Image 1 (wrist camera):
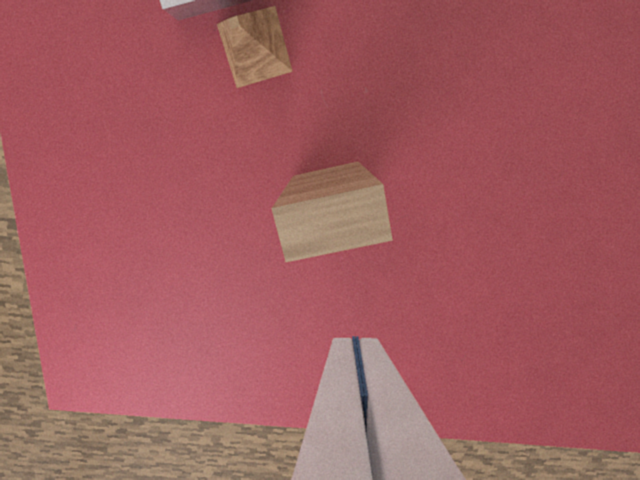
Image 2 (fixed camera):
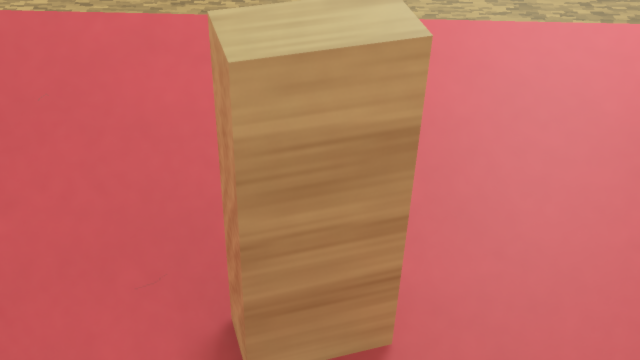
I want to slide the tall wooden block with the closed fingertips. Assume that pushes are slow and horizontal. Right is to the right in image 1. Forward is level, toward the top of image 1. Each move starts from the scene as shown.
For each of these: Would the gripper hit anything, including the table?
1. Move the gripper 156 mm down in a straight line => Yes
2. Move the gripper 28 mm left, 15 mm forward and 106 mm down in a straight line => Yes
